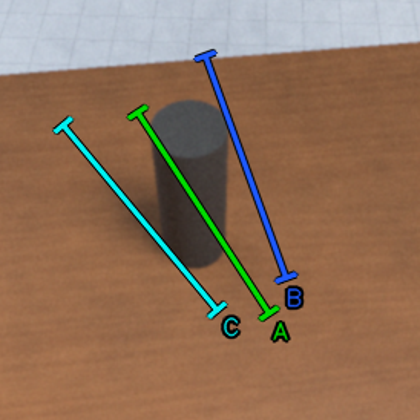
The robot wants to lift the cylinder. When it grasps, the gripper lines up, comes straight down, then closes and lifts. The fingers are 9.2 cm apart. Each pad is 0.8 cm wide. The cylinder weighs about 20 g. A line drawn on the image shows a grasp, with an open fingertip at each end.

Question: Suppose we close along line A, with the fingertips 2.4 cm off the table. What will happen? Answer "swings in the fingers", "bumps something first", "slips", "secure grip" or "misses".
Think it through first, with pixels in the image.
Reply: Open fingertips: [137, 112] and [269, 313]
Way in: clear.
The fingers overlap it by 3.3 cm from their tips.
Width at the pads: 2.1 cm
Once gripped, the pads press on it head-on.
Weight: about 20 g
Center of mass: [192, 192], 0.1 cm horizontally from the middle of where it's gripped
The pads can hold that.
Answer: secure grip
